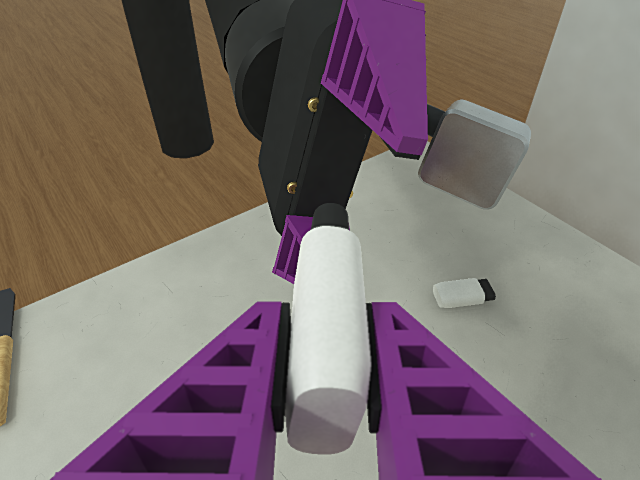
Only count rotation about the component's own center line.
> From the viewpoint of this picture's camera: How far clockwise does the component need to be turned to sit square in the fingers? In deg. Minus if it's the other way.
-9
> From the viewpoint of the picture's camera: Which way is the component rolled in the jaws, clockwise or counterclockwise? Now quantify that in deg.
clockwise, 9°
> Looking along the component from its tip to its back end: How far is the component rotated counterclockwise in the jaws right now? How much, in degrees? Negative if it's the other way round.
9
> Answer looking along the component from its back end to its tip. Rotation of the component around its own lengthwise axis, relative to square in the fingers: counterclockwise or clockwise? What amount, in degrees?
clockwise, 9°
